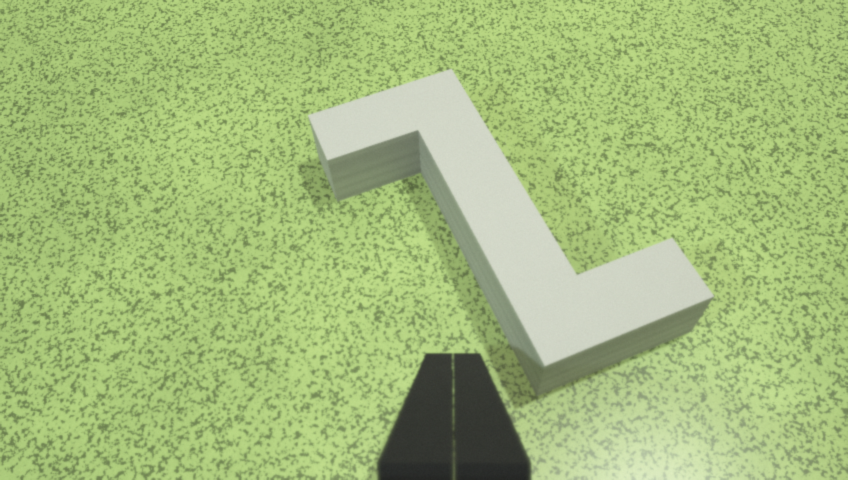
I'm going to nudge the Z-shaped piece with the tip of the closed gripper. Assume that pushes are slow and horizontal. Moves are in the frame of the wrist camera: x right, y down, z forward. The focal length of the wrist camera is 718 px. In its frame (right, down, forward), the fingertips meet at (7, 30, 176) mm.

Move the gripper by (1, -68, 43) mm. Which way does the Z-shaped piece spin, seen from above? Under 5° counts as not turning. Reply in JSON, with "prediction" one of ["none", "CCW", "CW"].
{"prediction": "CW"}

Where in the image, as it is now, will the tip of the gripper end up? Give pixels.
(450, 114)

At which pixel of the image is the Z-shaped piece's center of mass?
(490, 218)

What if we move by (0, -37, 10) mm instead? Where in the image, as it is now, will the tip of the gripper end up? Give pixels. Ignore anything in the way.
(451, 211)

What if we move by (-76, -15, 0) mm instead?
(143, 300)

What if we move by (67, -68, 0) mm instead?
(728, 84)

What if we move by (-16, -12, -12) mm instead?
(385, 318)

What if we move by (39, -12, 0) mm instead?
(613, 312)
